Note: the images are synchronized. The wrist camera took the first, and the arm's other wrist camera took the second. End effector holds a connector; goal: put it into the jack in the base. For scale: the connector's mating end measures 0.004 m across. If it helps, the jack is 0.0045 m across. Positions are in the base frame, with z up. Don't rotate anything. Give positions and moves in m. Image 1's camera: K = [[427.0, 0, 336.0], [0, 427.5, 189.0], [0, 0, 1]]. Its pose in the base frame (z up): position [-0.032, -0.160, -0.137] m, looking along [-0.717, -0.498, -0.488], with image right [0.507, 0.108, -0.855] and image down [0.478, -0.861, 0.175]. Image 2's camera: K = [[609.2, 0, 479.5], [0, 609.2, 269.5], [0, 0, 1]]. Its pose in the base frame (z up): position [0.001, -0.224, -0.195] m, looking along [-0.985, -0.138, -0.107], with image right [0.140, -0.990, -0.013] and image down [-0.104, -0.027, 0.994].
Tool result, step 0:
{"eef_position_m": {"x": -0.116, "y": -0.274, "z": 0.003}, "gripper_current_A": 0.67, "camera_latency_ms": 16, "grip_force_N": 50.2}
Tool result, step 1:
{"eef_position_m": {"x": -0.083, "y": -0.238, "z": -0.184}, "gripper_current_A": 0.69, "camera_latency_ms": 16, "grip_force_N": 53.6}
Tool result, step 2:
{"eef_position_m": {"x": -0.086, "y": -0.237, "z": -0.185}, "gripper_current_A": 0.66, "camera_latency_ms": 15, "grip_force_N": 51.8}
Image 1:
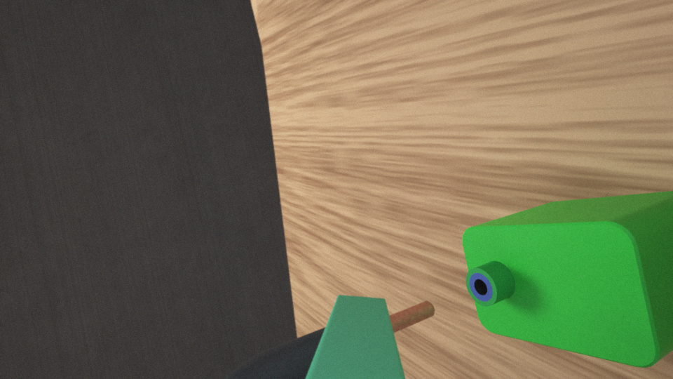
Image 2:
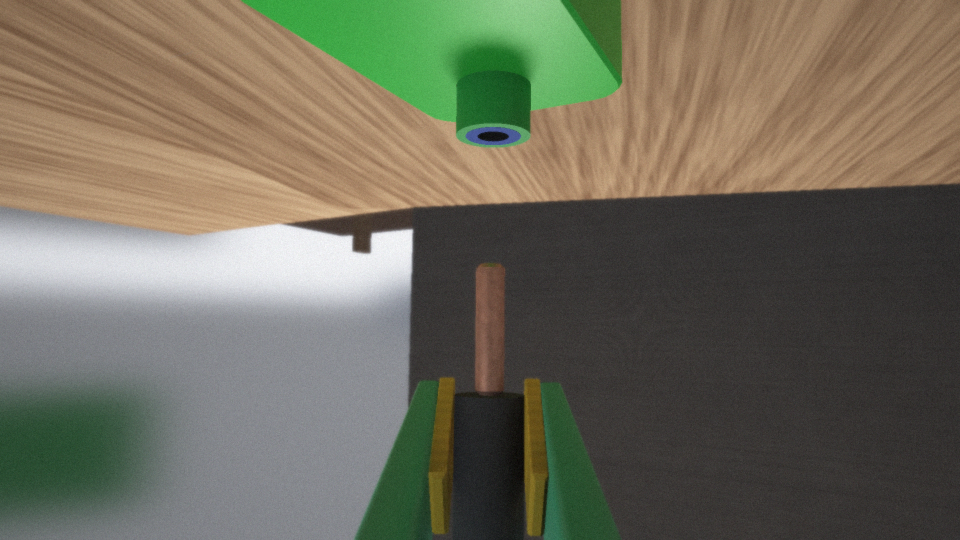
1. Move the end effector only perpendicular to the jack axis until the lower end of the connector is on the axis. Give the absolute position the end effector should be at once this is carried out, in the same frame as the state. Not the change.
{"x": -0.086, "y": -0.237, "z": -0.185}
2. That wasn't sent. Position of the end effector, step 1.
{"x": -0.083, "y": -0.238, "z": -0.184}
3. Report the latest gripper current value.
0.66 A
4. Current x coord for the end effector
-0.086 m
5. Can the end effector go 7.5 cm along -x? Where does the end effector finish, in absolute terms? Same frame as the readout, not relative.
{"x": -0.161, "y": -0.237, "z": -0.185}
